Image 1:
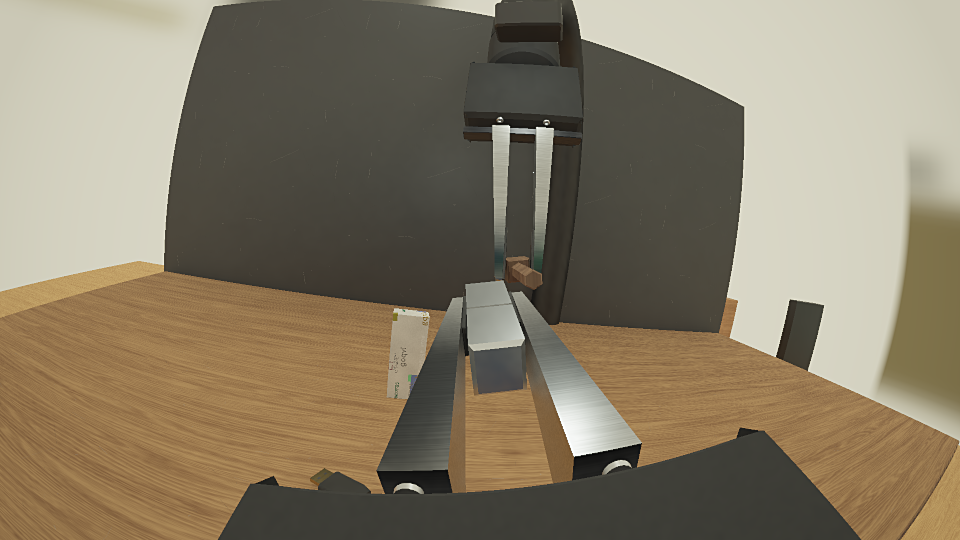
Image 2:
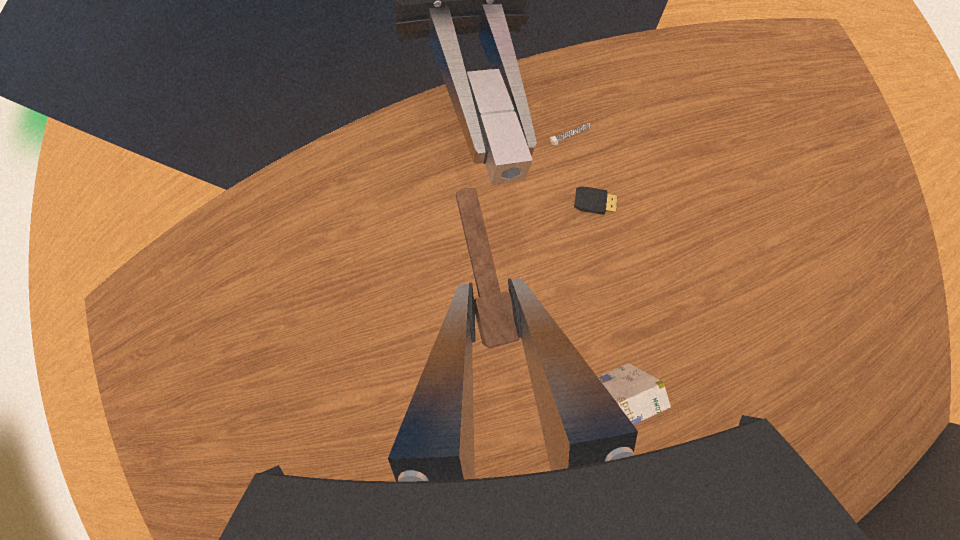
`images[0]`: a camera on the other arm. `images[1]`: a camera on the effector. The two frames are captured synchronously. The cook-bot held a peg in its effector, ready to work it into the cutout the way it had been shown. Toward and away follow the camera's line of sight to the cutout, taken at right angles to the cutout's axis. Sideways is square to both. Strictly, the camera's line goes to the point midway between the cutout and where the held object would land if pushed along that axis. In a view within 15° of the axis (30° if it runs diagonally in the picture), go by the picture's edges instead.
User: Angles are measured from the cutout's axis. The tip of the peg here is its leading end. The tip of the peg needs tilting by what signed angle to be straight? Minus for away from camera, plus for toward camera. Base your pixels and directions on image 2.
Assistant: -10°
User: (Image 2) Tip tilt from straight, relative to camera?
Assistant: 10° toward the camera.
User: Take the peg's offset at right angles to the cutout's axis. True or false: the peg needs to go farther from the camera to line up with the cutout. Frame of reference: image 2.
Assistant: True
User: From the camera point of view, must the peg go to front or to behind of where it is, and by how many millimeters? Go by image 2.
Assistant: To behind, 11.5 mm
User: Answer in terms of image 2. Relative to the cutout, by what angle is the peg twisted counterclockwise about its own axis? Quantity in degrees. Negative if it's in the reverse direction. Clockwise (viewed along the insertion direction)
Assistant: 1
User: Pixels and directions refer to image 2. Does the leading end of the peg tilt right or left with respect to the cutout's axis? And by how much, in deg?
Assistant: 1° right
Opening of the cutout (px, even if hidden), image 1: (486, 301)
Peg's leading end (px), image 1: (533, 279)
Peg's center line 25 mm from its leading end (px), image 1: (525, 274)
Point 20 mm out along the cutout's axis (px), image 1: (483, 288)
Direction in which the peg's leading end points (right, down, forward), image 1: [0.05, 0.10, -0.99]
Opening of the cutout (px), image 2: (511, 173)
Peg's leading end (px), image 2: (465, 191)
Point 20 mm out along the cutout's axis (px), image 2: (522, 209)
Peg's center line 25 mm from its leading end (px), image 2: (477, 244)
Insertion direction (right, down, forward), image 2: [-0.23, -0.94, 0.25]
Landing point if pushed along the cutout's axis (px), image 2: (461, 175)
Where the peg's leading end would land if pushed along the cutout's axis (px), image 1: (536, 285)
